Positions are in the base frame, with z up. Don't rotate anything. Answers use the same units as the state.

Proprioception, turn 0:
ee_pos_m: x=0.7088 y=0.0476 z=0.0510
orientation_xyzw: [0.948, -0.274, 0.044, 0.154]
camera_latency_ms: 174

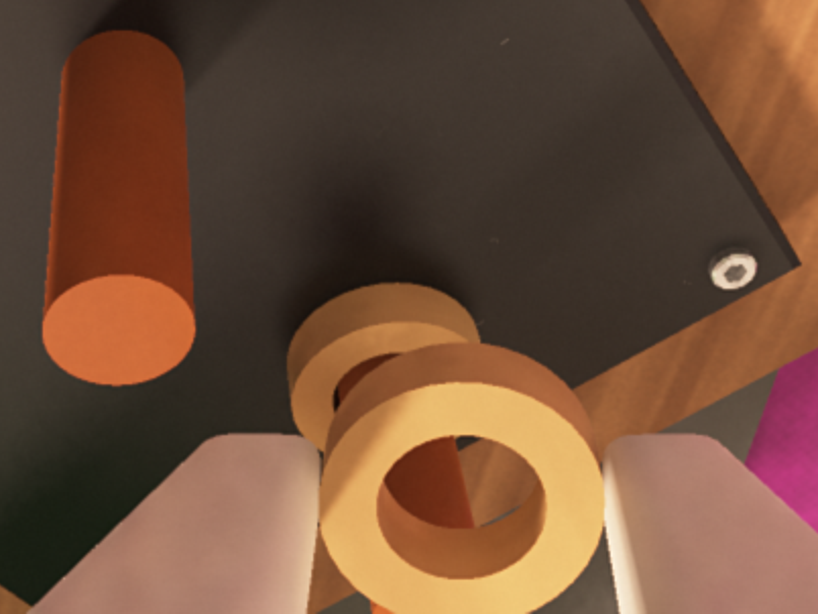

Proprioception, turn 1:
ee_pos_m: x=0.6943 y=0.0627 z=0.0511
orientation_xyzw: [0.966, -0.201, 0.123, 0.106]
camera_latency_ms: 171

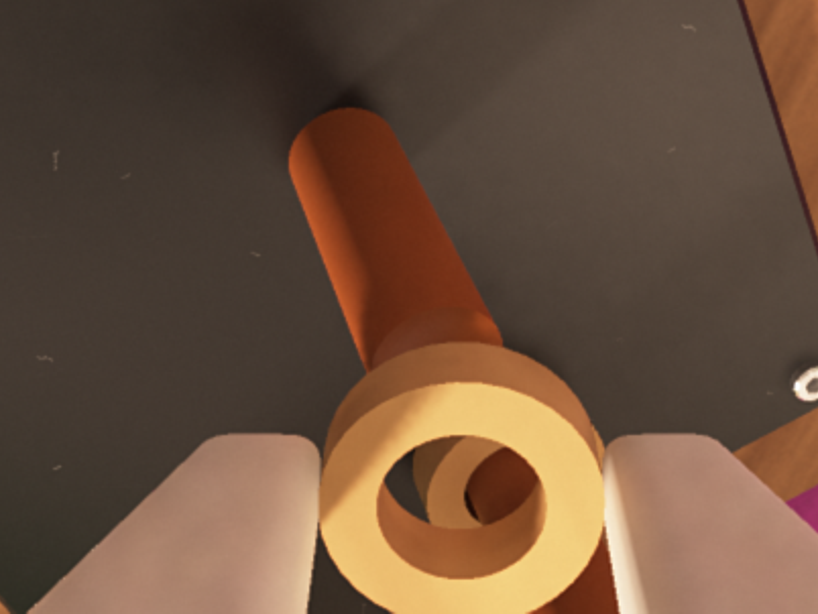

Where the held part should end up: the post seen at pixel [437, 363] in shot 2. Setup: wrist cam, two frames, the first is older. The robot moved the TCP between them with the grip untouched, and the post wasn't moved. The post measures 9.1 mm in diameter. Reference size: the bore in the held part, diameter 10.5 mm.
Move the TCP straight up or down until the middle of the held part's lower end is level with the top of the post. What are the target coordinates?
x=0.6943 y=0.0627 z=0.0463
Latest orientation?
[0.966, -0.201, 0.123, 0.106]
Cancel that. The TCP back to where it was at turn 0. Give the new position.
x=0.7088 y=0.0476 z=0.0510
